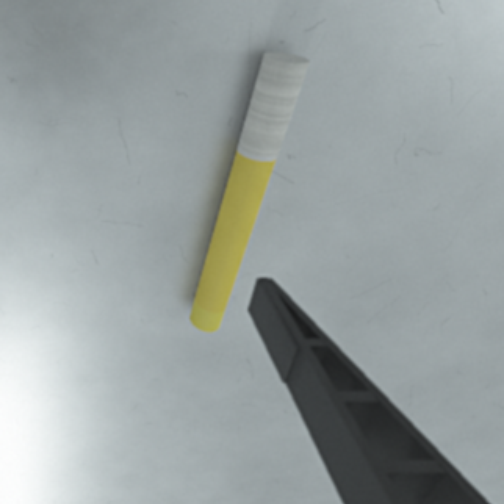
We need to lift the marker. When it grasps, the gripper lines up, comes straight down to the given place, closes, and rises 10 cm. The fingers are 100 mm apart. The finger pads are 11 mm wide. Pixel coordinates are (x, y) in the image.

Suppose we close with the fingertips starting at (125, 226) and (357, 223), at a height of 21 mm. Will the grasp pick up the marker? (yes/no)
no
